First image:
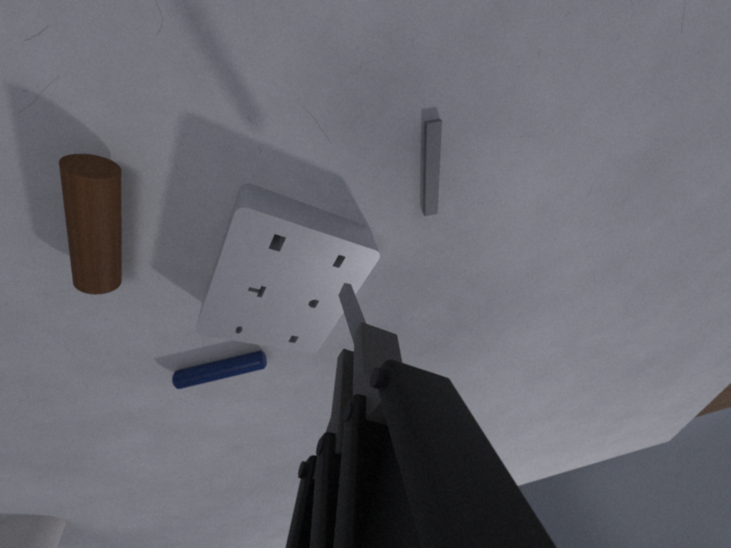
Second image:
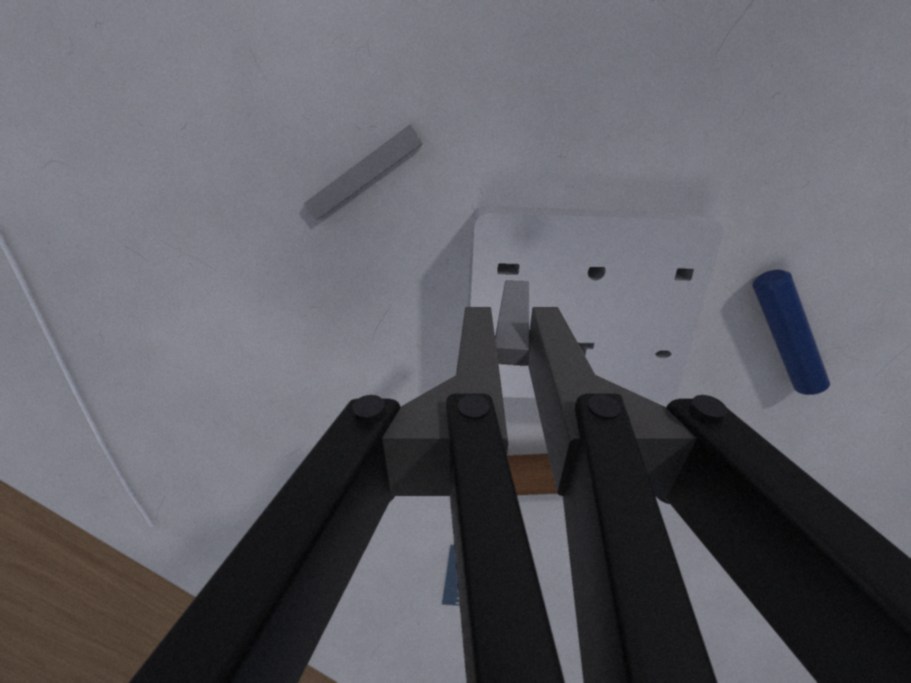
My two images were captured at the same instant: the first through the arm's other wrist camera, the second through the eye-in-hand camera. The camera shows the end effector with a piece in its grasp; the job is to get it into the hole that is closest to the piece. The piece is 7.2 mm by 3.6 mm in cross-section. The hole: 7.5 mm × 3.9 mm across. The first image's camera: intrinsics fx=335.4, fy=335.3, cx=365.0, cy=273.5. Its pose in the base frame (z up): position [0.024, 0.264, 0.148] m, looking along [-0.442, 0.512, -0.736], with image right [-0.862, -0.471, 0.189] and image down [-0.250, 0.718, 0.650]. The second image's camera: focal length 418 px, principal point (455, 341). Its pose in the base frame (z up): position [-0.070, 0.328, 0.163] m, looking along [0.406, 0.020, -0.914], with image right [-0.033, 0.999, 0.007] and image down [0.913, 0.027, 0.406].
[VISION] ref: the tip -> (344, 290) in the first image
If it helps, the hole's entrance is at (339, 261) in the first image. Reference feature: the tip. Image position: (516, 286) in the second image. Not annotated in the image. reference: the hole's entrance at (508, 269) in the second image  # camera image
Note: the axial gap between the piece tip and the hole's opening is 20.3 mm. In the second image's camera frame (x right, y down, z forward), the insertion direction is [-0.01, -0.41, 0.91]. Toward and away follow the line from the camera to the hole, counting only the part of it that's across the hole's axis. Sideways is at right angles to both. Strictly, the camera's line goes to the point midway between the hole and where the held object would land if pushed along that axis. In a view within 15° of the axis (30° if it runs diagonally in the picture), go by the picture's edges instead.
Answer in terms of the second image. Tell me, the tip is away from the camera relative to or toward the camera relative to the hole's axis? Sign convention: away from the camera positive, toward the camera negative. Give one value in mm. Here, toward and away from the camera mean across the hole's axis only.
0.1
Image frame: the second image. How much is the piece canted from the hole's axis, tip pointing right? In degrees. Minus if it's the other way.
9
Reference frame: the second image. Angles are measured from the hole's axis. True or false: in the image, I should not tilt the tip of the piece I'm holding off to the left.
False
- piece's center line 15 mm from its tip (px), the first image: (352, 310)
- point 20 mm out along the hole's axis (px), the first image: (344, 289)
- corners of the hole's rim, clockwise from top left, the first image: (338, 254), (346, 256), (339, 268), (332, 266)
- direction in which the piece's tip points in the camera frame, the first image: [-0.25, -0.52, 0.82]
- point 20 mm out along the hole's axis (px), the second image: (516, 285)
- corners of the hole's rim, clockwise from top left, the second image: (497, 263), (519, 263), (518, 274), (496, 274)
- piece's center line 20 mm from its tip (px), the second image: (514, 309)
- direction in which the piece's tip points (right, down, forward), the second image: [0.16, -0.41, 0.90]
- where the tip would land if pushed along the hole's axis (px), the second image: (508, 269)
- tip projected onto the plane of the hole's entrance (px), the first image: (338, 261)
